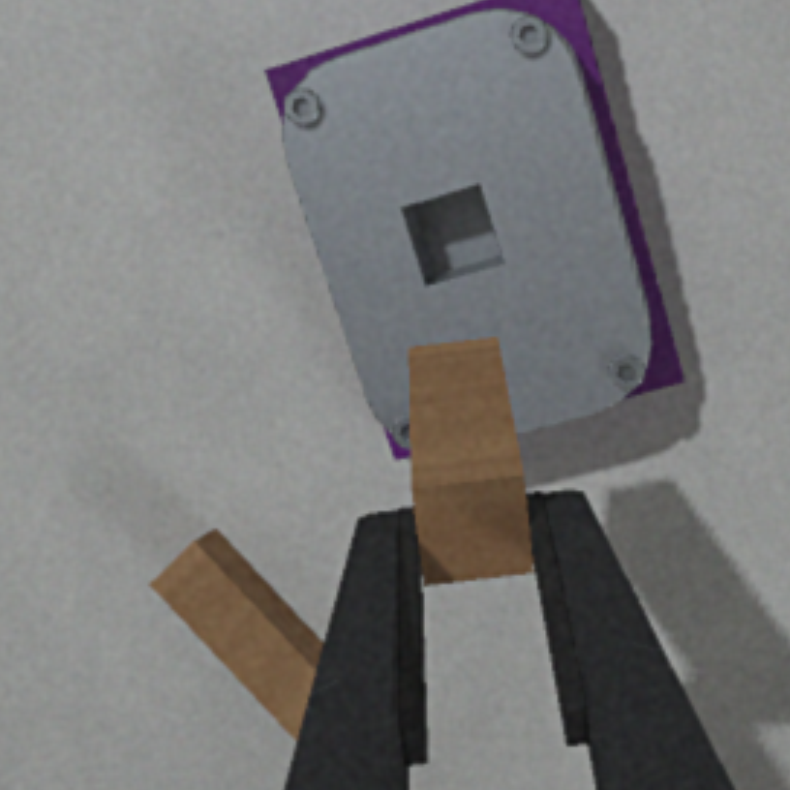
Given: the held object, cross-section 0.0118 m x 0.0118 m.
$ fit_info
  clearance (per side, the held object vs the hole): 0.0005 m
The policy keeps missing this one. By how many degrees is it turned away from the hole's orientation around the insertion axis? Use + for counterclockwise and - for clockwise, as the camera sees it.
-11.5°

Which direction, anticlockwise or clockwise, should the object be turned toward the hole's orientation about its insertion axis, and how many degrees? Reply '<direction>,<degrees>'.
anticlockwise,11.5

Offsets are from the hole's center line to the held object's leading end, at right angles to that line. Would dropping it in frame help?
No

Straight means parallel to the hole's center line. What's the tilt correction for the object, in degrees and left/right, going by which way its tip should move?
9.0° right

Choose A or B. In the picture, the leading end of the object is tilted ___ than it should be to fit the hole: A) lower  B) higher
B

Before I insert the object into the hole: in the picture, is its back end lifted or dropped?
Dropped

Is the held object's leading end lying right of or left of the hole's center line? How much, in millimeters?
right, 5 mm

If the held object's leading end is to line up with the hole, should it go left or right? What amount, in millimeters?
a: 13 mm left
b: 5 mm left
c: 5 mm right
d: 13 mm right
b
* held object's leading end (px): (458, 383)
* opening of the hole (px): (452, 236)
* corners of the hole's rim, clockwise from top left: (401, 208), (479, 184), (503, 264), (426, 286)
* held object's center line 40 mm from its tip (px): (473, 525)
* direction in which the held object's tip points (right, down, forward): [-0.07, -0.40, 0.91]
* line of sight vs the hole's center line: 10.4°

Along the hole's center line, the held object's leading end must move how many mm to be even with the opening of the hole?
Can't tell exactly when looking along the axis: about 27 to 49 mm. A look from the side would settle it.
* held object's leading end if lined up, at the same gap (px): (418, 271)
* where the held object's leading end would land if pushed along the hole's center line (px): (485, 330)
